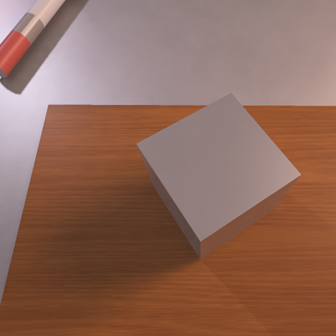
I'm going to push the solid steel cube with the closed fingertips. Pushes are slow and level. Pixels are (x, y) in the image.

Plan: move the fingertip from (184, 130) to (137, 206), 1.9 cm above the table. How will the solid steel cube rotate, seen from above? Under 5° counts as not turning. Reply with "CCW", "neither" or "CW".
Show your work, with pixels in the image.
In the image, it goes mostly down.
The center of mass is at (214, 181). Projected to the push's height, it's at (214, 188).
The push's line passes left of the center of mass.
Pushing down, left of the center of mass, turns it counterclockwise.
Answer: CCW
